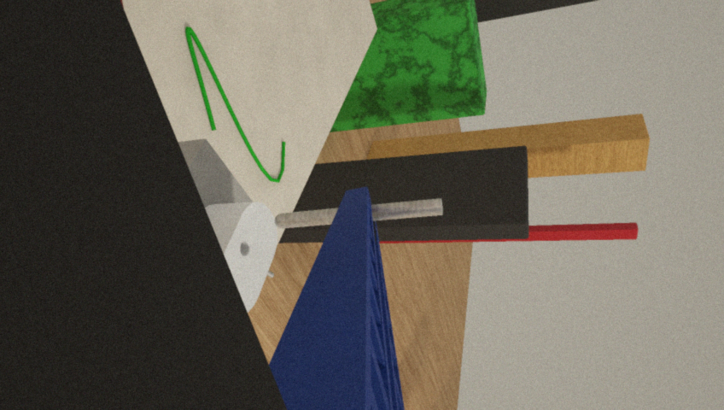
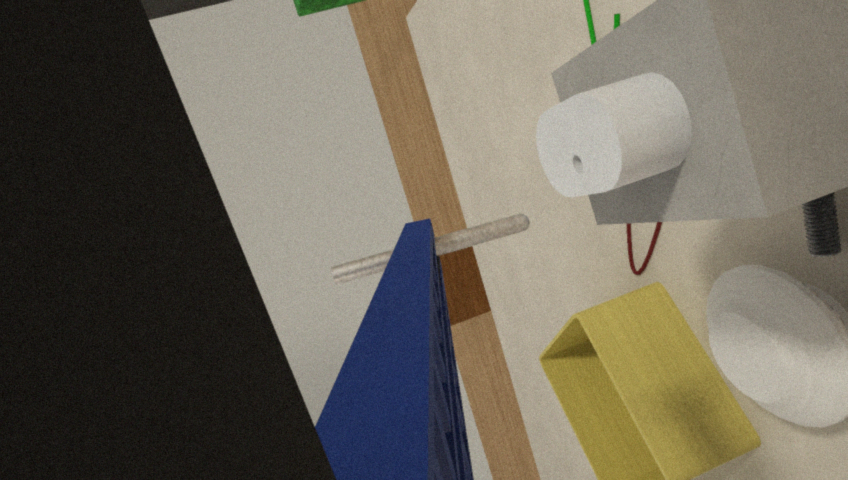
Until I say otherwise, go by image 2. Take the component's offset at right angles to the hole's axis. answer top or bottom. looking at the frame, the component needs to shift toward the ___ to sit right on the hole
top
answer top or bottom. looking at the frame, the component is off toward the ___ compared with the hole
bottom
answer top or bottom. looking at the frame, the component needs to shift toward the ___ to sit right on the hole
top
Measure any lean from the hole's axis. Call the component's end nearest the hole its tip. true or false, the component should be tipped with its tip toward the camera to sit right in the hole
false
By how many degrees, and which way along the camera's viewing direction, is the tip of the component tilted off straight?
5° toward the camera
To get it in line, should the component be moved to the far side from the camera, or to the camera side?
To the camera side, 4.0 mm.
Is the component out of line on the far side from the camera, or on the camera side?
On the far side from the camera, 4.0 mm.
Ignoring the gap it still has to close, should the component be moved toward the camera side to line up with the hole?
Yes
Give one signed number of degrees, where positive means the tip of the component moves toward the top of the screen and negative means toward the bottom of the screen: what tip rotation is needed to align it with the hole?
3
